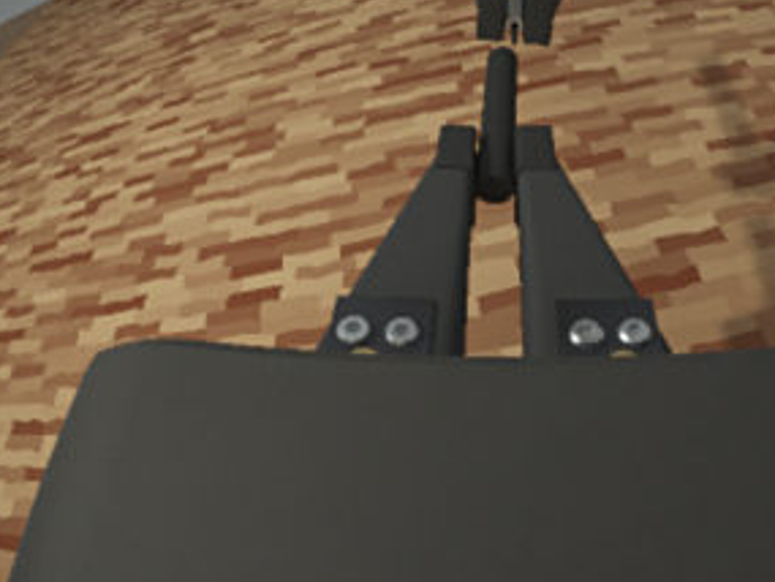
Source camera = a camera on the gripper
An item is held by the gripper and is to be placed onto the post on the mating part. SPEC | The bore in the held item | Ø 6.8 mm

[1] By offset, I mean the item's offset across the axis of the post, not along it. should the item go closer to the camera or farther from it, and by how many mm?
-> closer to the camera, 1.6 mm

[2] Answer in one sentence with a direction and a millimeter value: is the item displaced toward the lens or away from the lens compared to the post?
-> It is displaced 1.6 mm away from the lens.
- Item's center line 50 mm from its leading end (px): [495, 178]
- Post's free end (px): [514, 43]

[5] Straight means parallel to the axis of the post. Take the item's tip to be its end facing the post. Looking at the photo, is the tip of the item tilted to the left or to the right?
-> To the right.

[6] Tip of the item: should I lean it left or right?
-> Left.
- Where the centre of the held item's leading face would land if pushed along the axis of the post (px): [502, 47]
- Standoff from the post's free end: 6.1 mm

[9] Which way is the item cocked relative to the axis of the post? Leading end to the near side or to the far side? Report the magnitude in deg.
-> Far side, 1 degree

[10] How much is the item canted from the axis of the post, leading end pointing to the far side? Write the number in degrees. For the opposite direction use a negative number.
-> +1
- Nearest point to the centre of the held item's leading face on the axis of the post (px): [514, 54]
